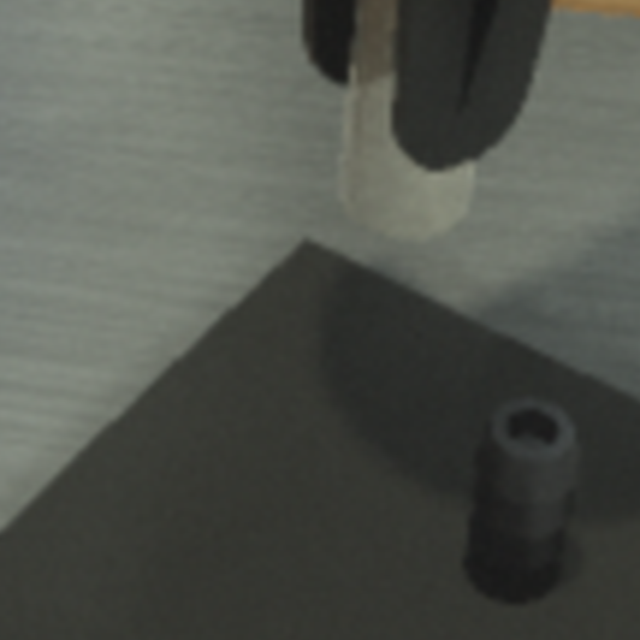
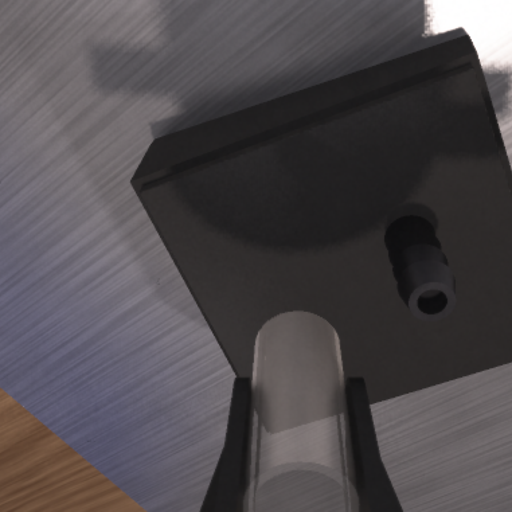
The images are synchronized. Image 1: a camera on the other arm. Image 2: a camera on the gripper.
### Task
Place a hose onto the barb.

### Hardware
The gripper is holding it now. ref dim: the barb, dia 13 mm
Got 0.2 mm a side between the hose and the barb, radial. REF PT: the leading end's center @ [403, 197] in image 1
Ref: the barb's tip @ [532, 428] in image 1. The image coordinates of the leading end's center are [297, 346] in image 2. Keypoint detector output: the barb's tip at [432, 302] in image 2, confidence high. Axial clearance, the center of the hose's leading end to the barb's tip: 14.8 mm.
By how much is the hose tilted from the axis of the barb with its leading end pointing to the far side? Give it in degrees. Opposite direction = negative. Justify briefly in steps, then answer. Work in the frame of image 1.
Leading end at [403, 197]
10 mm back along its center line: [411, 133]
If it were straight, that would be at [409, 134]
The difference has a component of 1.2 px to the far side
At about 5.17 px/mm, that's 1.2 / 5.17 = 0.2 mm
Its rear end leans asin(0.2 / 10) = 1° that way, so its leading end points to the near side
Final answer: -1

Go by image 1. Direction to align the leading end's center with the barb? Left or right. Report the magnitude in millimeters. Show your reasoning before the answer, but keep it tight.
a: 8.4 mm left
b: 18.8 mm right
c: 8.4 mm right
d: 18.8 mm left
Leading end at [403, 197], barb at [532, 428]
Gap along the axis ≈ 14.8 mm
Pushed straight on, it lands at [397, 285]
Its miss has a component of 150.0 px left
Scale that way ≈ 8.0 px/mm
Offset = 150.0 / 8.0 = 18.8 mm
Final answer: b

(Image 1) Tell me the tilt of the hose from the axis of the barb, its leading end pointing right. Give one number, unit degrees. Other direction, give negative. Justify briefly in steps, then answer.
Leading end at [403, 197]
10 mm back along its center line: [411, 133]
If it were straight, that would be at [409, 134]
The difference has a component of 2.5 px right
At about 8.27 px/mm, that's 2.5 / 8.27 = 0.3 mm
Its rear end leans asin(0.3 / 10) = 2° that way, so its leading end points left
Final answer: -2

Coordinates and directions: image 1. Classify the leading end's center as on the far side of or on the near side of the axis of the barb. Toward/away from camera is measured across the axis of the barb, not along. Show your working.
Image 1: leading end at [403, 197], barb at [532, 428]
Image 2: leading end at [297, 346], barb at [432, 302]
Let g be the gap along the axis, d the offset away from image 1's camera, and s the offset to the right in image 1
s ≈ -18.8 mm
In image 1 it looks 25.5 mm out along the axis: 0.68 g + 0.73 d + 0.05 s = 25.5
In image 2 it looks 0.6 mm out along the axis: 0.62 g - 0.69 d - 0.37 s = 0.6
Solving: g = 14.8 mm, d = 22.5 mm
Final answer: far side
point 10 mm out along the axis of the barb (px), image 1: [541, 371]
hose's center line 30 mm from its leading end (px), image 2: [300, 478]
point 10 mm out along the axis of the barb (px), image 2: [442, 332]
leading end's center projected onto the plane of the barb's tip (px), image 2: [296, 299]
